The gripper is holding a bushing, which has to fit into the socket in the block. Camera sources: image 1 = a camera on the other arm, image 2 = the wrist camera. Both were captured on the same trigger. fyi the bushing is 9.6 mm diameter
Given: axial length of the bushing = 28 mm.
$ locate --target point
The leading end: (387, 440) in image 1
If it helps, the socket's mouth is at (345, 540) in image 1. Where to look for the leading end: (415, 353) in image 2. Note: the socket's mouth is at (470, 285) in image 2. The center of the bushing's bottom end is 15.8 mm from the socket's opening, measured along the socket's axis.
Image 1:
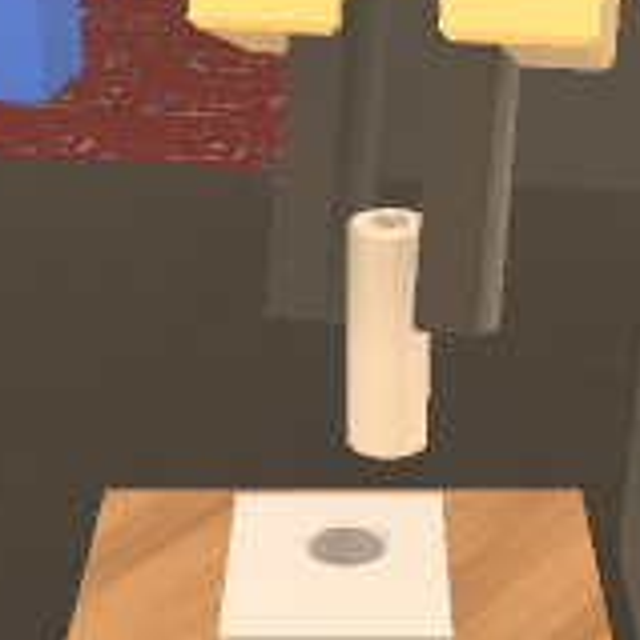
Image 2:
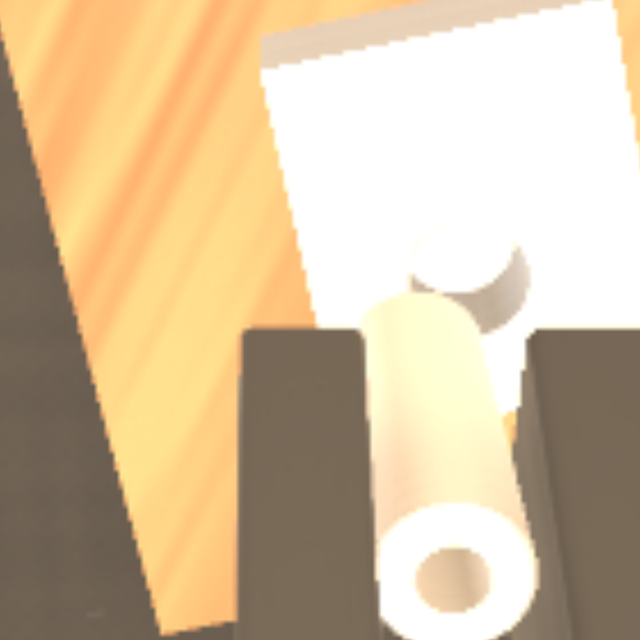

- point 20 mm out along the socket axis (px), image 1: (344, 401)
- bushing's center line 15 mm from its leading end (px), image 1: (388, 327)
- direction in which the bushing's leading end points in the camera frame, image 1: [0.01, 0.93, 0.36]
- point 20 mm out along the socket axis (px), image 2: (501, 392)
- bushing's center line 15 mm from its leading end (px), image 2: (433, 459)
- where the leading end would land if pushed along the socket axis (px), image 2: (400, 272)
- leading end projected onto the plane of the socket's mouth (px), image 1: (387, 549)
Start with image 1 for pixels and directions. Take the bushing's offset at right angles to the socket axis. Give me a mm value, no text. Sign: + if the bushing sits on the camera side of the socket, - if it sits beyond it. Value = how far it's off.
2.3
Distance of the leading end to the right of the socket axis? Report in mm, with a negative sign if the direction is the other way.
5.3
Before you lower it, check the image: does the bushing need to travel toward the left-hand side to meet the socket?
Yes
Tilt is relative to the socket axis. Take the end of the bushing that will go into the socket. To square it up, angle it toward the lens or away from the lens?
Away from the lens
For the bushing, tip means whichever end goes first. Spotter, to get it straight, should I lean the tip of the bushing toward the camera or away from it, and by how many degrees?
Away from the camera, 2.8°
